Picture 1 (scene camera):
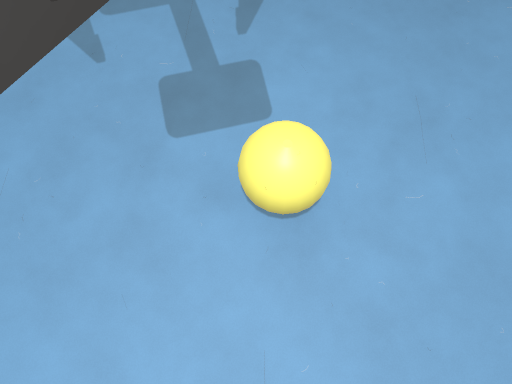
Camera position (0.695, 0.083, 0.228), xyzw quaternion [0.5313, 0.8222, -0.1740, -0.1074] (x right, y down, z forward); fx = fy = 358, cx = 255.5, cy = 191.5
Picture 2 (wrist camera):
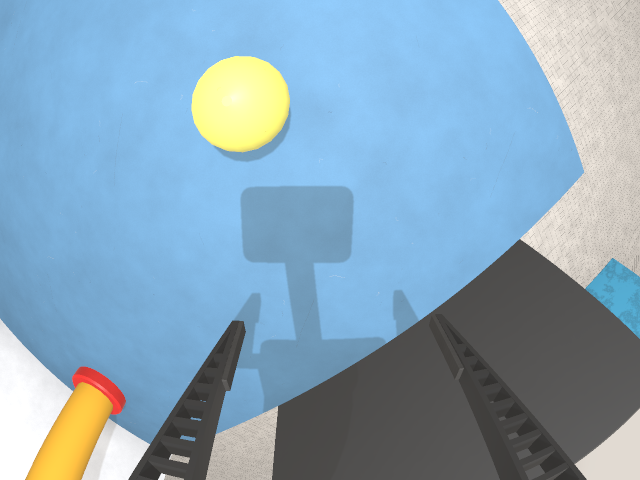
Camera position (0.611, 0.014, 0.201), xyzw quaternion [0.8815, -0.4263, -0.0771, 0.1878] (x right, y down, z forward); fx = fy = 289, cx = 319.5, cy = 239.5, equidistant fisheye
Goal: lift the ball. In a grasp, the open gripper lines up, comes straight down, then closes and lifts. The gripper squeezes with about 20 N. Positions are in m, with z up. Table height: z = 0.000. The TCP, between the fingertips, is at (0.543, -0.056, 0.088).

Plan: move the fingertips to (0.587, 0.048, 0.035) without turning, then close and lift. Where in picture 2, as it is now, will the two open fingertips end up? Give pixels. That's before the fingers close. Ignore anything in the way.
(164, 128) and (325, 115)

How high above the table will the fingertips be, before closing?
0.035 m

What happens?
It's held firmly, and lifts cleanly.
